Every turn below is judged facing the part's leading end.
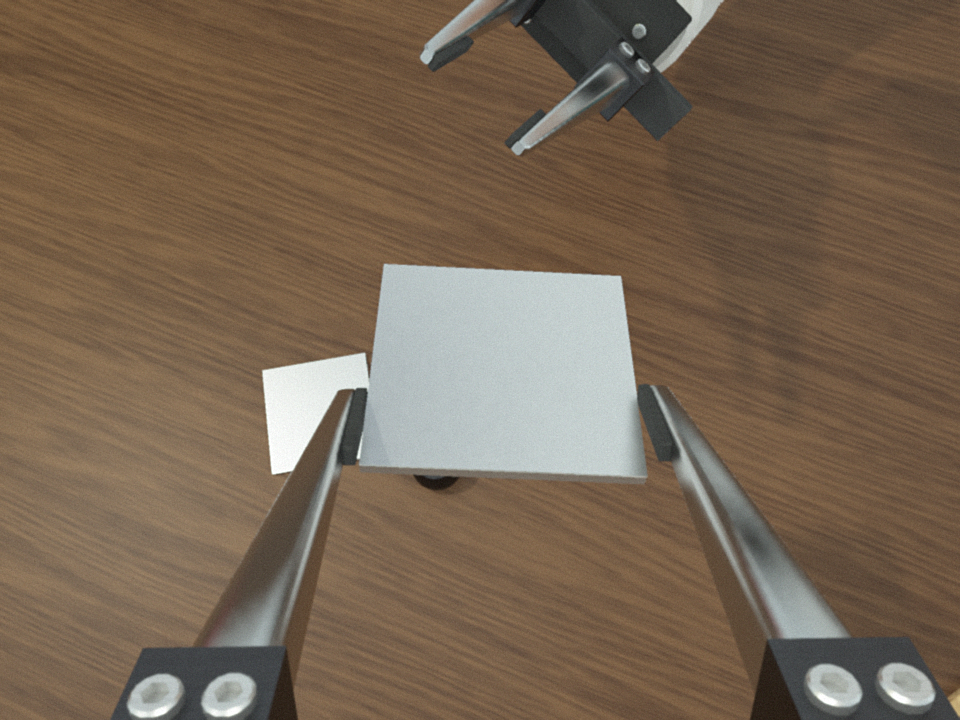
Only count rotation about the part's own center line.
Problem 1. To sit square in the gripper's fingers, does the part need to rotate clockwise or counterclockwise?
clockwise
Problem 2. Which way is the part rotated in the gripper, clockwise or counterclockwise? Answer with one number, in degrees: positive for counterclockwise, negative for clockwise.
+3
